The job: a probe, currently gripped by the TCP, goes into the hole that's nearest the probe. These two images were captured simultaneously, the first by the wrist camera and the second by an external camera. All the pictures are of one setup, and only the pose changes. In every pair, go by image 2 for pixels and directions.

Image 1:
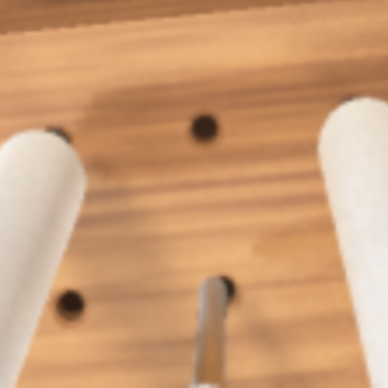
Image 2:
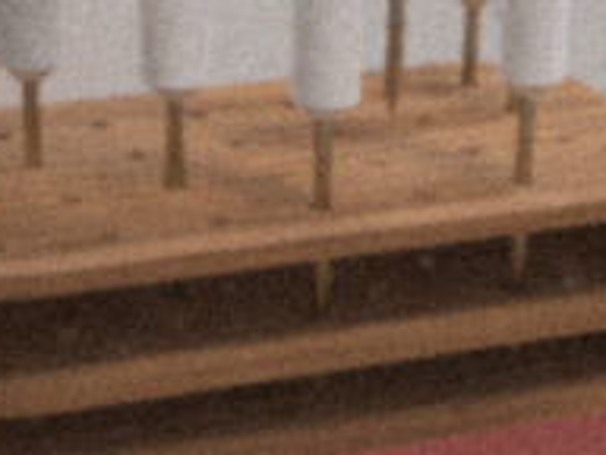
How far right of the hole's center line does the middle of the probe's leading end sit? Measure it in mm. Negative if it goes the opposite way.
1.8
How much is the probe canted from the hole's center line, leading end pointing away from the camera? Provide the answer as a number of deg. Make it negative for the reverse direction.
2
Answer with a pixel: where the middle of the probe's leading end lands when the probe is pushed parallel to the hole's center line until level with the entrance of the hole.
[389, 168]
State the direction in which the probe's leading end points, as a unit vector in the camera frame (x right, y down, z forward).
[-0.03, 0.83, 0.56]

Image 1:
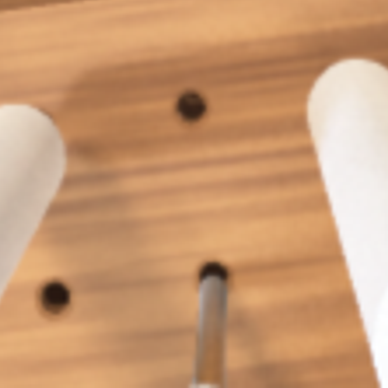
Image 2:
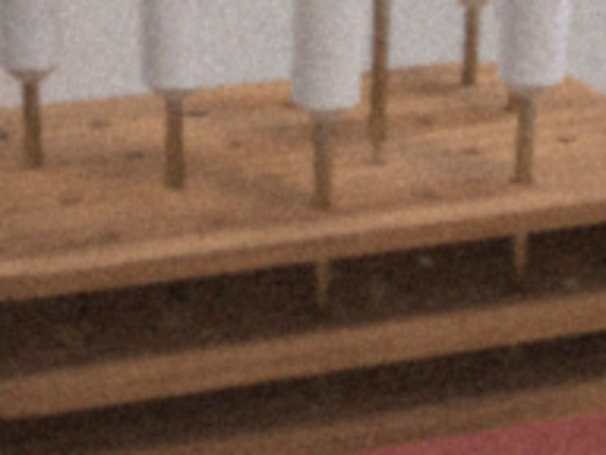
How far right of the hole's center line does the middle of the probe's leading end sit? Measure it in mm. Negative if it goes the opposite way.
0.0
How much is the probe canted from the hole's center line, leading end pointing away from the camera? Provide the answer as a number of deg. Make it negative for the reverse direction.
0
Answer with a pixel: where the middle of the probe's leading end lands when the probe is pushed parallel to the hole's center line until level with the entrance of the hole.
[376, 161]
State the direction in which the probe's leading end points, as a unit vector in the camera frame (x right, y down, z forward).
[-0.02, 0.85, 0.52]

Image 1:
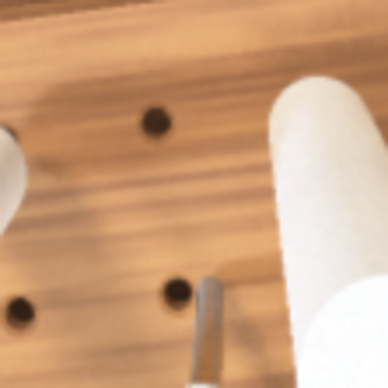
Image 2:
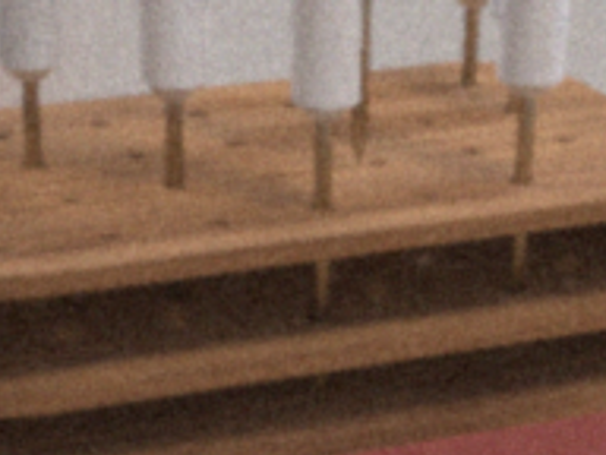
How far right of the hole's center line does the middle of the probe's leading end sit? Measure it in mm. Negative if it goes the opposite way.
-2.3
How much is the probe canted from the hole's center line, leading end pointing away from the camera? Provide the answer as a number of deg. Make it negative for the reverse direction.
0
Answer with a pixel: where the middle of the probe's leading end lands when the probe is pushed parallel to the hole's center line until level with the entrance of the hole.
[358, 166]
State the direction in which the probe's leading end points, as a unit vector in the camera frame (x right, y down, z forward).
[-0.02, 0.85, 0.52]

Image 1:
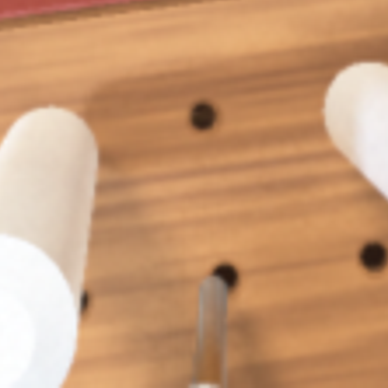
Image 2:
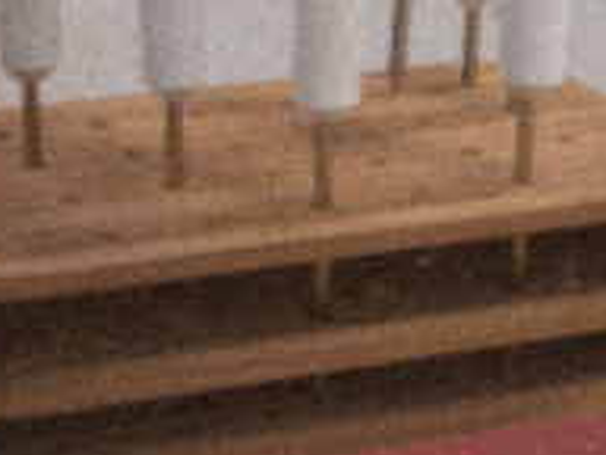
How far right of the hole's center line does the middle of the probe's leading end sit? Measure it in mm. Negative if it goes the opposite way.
2.1
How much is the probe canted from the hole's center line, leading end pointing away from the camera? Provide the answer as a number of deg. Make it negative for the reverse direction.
-4
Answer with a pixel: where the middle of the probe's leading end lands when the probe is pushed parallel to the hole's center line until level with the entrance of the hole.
[391, 164]
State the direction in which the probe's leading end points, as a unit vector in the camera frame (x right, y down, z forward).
[-0.07, 0.89, 0.46]

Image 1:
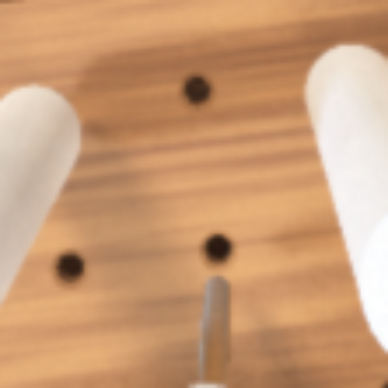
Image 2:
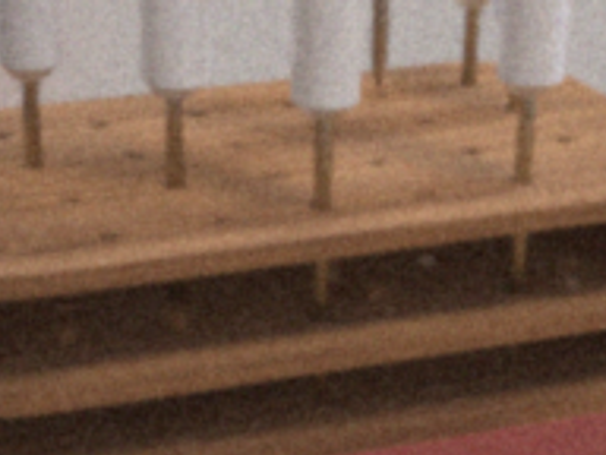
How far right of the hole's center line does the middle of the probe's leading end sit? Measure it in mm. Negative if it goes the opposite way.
-0.1
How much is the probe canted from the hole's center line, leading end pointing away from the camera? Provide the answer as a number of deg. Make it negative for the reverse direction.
0
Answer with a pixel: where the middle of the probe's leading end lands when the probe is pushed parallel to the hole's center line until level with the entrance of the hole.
[375, 161]
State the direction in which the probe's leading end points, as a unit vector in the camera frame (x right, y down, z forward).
[-0.02, 0.85, 0.52]

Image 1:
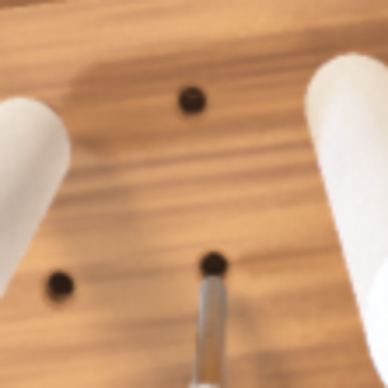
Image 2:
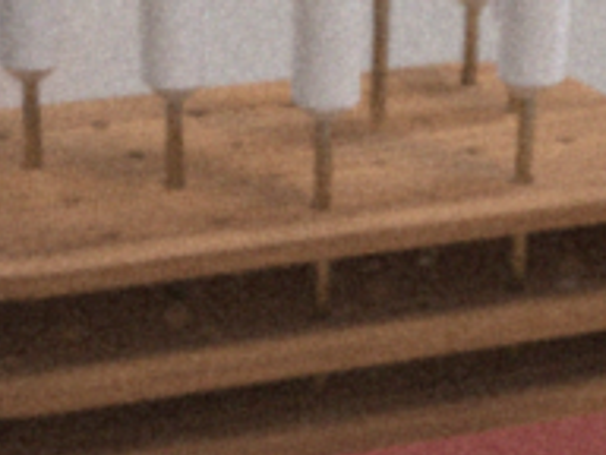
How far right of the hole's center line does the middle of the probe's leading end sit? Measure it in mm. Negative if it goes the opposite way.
0.0
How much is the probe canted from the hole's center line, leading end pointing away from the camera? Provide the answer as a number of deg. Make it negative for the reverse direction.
0
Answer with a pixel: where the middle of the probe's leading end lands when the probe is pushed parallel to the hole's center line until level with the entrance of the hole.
[376, 161]
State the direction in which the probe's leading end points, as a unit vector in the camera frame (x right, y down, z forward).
[-0.02, 0.85, 0.52]
